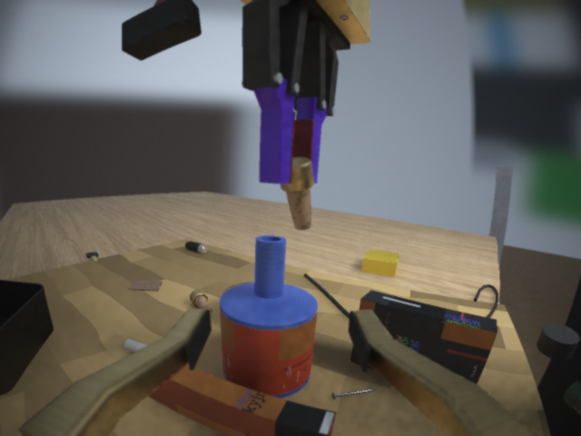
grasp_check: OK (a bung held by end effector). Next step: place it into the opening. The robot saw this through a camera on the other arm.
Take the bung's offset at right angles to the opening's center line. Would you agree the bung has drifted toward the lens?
Yes

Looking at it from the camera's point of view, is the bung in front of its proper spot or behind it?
front

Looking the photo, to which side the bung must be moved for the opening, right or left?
Left

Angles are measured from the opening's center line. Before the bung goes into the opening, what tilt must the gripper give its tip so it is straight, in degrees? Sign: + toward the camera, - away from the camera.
+18°

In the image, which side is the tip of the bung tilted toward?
Right

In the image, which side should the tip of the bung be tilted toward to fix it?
Left

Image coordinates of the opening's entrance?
[271, 238]

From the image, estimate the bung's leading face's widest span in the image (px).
17

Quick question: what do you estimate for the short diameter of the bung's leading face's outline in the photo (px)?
8

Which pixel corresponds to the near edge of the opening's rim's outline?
[270, 241]

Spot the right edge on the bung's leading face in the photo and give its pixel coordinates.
[311, 225]

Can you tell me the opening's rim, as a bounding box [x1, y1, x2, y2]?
[260, 236, 281, 241]

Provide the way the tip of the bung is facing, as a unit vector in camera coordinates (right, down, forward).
[0.14, 0.88, 0.46]

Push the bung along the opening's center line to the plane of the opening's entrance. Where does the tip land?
[301, 248]
